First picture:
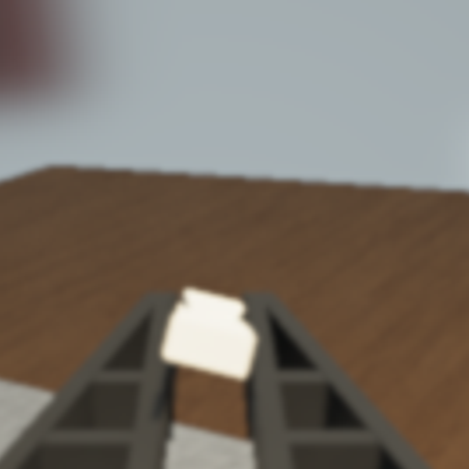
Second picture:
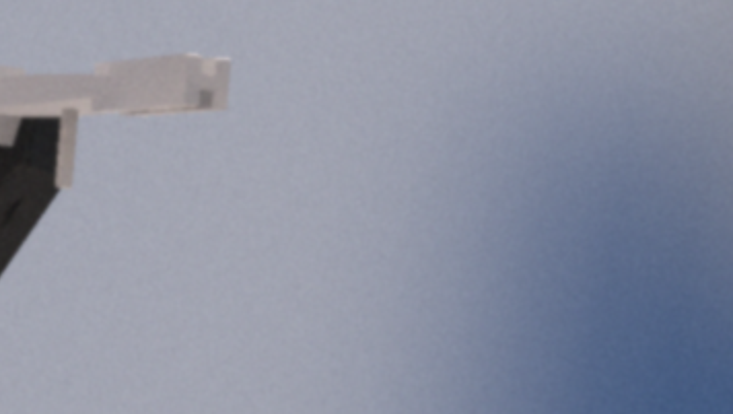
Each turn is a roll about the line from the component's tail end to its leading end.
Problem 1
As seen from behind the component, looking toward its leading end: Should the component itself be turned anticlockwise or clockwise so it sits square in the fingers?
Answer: anticlockwise
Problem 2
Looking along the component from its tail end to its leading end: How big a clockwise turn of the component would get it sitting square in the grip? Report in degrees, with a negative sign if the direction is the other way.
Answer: -14.1
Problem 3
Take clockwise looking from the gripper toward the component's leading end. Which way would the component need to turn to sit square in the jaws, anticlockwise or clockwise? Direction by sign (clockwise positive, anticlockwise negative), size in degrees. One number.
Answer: -14.1
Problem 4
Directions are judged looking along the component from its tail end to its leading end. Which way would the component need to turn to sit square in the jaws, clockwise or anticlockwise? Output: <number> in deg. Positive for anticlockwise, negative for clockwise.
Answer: 14.1
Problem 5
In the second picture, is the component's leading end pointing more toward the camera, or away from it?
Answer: toward
